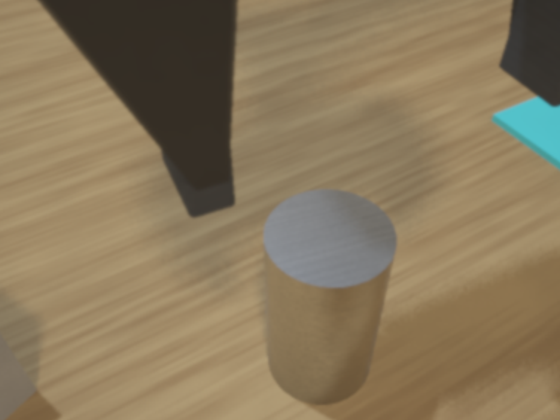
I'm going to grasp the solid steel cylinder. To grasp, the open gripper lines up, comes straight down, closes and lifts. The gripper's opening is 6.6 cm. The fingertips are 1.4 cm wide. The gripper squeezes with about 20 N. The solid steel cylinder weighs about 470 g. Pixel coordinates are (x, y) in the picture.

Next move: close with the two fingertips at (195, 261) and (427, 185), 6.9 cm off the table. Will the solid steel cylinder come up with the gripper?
No.
